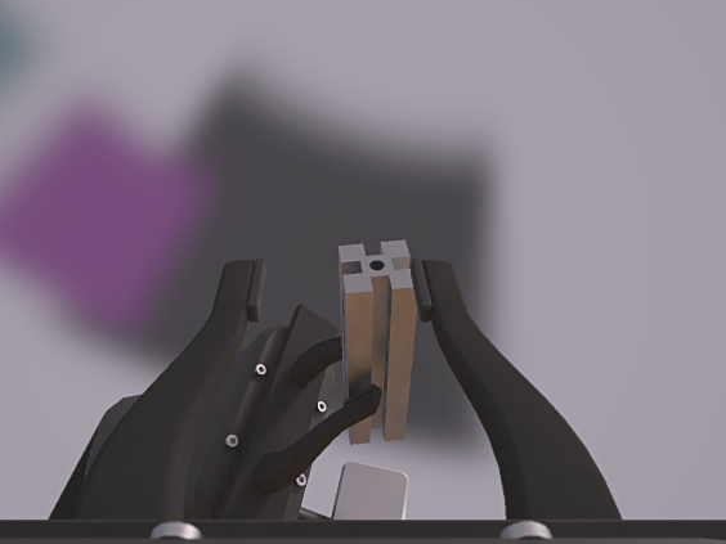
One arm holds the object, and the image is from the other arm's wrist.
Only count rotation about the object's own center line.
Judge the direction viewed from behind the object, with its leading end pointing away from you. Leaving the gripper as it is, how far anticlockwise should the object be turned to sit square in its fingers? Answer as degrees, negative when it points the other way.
+18
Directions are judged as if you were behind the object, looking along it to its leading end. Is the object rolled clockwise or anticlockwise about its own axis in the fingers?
clockwise
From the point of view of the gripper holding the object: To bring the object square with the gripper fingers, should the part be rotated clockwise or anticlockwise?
anticlockwise
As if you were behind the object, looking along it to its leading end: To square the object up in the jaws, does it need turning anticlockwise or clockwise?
anticlockwise
